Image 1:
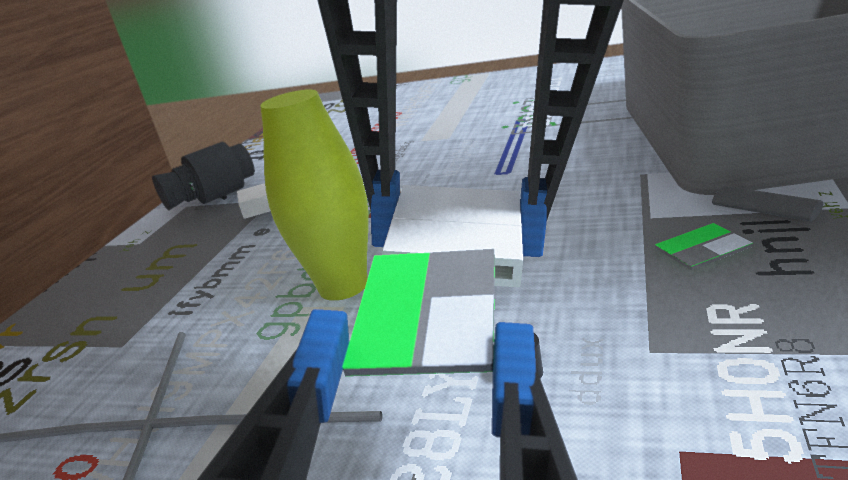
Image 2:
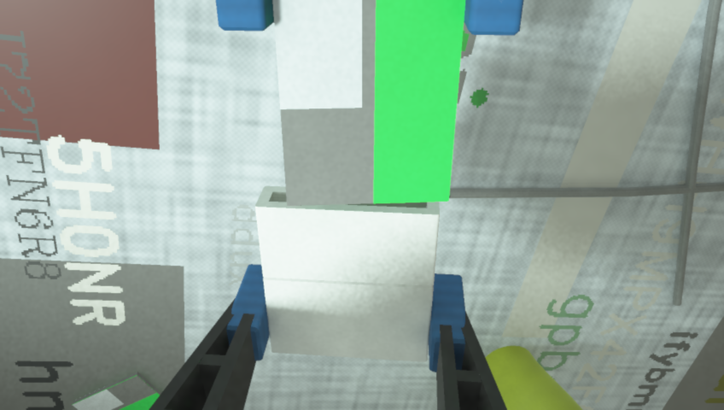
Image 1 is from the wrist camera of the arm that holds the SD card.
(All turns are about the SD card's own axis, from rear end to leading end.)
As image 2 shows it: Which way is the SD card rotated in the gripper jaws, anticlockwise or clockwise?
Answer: Anticlockwise
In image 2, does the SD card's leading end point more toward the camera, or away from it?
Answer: Away
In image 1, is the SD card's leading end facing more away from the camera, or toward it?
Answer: Away
